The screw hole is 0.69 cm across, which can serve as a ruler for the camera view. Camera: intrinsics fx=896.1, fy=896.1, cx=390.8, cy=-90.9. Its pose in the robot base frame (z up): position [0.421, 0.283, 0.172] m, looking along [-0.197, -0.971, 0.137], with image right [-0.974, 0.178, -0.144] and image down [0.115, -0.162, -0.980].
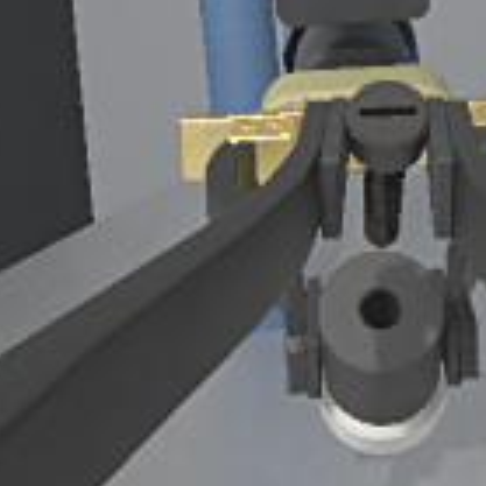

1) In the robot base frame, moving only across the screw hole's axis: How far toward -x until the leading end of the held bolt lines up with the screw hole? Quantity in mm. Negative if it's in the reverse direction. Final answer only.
-0.8
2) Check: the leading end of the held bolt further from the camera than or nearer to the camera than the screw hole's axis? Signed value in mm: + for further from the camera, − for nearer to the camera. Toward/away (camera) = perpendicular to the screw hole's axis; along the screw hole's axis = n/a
3.1
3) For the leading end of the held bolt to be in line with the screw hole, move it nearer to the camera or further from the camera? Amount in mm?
3.1 mm nearer
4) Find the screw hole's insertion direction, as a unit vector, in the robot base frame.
[-0.03, -0.73, -0.69]
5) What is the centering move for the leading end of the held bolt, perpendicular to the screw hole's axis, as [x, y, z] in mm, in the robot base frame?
[0.8, 2.0, -2.2]
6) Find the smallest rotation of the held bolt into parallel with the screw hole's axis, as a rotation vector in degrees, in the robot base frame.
[5, 1, -1]
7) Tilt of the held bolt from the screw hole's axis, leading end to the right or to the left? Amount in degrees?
2° left
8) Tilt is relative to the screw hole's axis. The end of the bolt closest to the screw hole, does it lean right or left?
It leans left.
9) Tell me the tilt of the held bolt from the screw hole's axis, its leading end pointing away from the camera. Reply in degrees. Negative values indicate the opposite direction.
5
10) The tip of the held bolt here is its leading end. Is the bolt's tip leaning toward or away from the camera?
It's leaning away from the camera.
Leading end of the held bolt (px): x=381, y=230
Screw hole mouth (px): x=381, y=307
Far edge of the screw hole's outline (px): x=380, y=288
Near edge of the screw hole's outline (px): x=381, y=327
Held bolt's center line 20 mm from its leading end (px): x=385, y=162
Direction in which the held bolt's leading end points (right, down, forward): [-0.04, 0.73, 0.68]
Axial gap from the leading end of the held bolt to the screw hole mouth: 17.9 mm
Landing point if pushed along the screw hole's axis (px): x=382, y=290
